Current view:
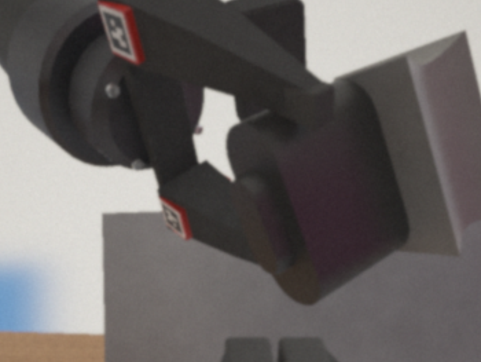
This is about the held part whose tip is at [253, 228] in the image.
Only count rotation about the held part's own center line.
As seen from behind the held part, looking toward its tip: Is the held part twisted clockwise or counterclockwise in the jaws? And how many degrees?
clockwise, 31°
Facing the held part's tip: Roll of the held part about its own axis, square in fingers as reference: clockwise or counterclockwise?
counterclockwise
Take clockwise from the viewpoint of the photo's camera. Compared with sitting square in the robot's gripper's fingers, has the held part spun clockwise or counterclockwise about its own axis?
counterclockwise
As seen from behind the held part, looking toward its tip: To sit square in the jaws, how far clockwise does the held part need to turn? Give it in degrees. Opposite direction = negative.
-31
